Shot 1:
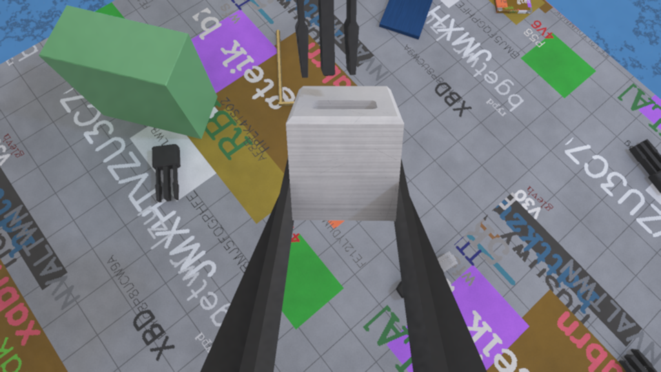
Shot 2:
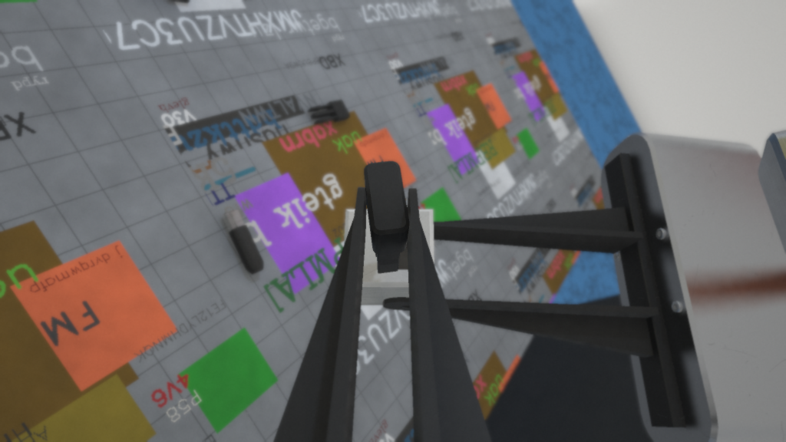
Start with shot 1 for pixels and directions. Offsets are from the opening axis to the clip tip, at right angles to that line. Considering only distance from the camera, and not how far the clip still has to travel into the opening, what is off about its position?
It is too far from the camera
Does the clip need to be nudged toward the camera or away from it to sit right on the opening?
Toward it
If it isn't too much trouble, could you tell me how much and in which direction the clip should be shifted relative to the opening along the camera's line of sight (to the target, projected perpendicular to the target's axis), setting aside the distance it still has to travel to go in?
6.3 mm toward the camera
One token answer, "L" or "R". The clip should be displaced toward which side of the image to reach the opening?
R
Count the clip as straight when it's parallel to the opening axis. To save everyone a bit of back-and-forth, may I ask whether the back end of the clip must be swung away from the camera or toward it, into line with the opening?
Away
